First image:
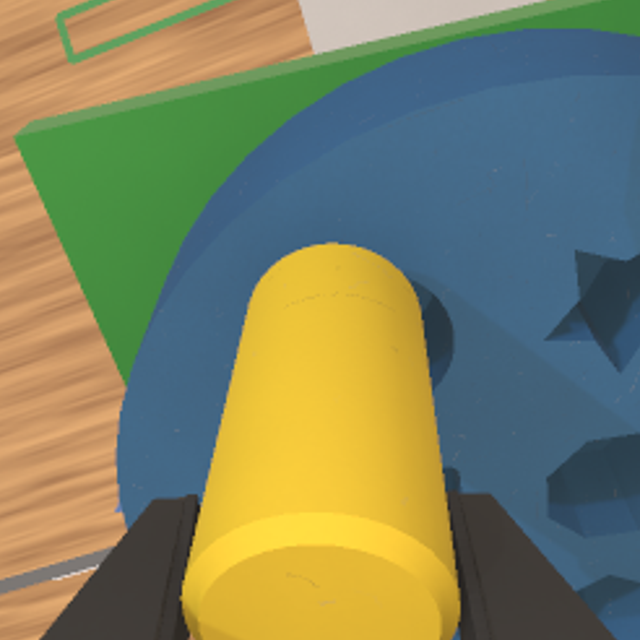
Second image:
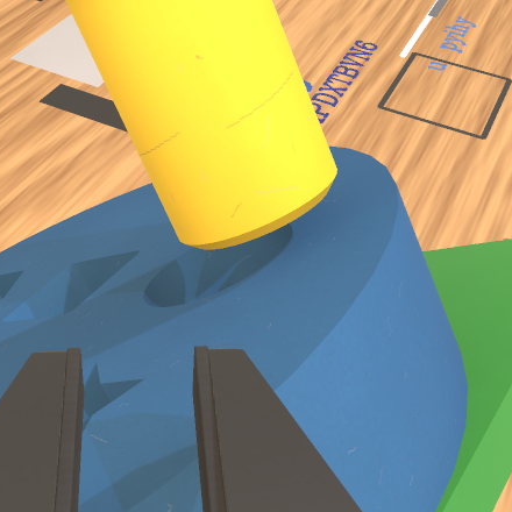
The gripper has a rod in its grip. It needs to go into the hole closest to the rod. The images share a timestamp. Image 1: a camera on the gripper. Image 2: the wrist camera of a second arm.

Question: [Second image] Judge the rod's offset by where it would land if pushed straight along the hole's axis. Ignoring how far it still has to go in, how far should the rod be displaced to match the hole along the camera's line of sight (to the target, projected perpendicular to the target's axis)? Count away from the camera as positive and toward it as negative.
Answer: +2 mm

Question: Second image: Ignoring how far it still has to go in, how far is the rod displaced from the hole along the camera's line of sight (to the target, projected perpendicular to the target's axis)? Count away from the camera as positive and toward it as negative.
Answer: -2 mm

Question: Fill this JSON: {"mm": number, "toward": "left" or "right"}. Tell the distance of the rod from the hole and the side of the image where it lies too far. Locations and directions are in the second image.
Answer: {"mm": 10, "toward": "right"}

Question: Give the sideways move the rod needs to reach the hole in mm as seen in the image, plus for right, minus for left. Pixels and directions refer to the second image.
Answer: -10 mm

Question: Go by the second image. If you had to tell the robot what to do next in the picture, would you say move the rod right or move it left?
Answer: I'd say move it left.
